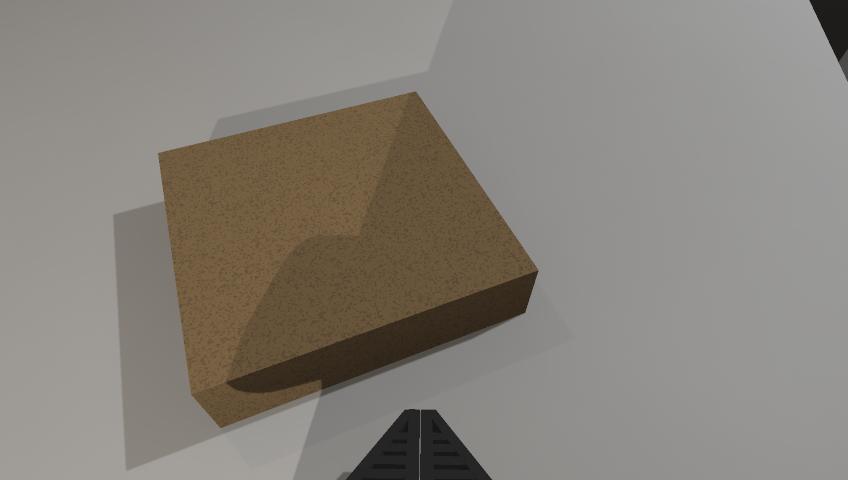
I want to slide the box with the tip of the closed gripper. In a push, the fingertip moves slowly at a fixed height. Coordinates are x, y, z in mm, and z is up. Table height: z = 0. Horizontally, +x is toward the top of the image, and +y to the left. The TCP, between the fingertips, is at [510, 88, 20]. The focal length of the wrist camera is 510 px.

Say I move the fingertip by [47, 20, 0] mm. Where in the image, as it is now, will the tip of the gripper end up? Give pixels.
[363, 291]

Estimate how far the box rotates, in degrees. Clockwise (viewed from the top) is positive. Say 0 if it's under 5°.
0

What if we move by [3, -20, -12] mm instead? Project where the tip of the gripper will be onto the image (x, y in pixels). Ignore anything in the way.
[483, 430]
